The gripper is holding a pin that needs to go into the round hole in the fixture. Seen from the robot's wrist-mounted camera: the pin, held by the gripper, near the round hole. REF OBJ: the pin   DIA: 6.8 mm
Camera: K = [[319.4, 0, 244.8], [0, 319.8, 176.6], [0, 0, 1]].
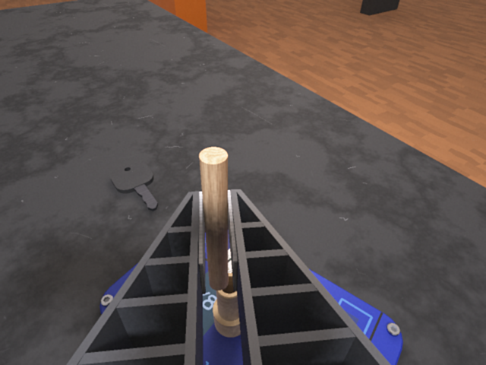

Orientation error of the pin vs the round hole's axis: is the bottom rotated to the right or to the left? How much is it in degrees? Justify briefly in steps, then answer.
Bottom at (218, 281)
50 mm back along its center line: (214, 172)
If it were straight, that would be at (209, 173)
The difference has a component of 4.8 px to the right
At about 4.05 px/mm, that's 4.8 / 4.05 = 1.2 mm
Its back end leans asin(1.2 / 50) = 1° that way, so its bottom points to the left
Final answer: Left, 1 degree
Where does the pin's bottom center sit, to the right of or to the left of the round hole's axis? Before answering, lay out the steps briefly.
Bottom at (218, 281), round hole at (229, 284)
Gap along the axis ≈ 6.9 mm
Pushed straight in, it lands at (219, 291)
Its miss has a component of 10.4 px to the left
Scale that way ≈ 2.72 px/mm
Offset = 10.4 / 2.72 = 3.8 mm
Final answer: Left
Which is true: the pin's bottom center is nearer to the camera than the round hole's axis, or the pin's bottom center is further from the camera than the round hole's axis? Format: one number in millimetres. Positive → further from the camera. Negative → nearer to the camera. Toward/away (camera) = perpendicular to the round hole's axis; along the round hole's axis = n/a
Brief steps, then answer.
Bottom at (218, 281), round hole at (229, 284)
Gap along the axis ≈ 6.9 mm
Pushed straight in, it lands at (219, 291)
Its miss has a component of 6.1 px nearer to the camera
Scale that way ≈ 2.49 px/mm
Offset = 6.1 / 2.49 = 2.4 mm
Final answer: -2.4
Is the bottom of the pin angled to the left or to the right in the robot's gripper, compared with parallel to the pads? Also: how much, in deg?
0 degrees
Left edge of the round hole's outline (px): (220, 285)
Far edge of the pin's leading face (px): (218, 273)
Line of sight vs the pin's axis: 31 degrees
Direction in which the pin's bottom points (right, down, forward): [-0.03, 0.76, 0.65]
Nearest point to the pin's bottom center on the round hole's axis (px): (229, 274)
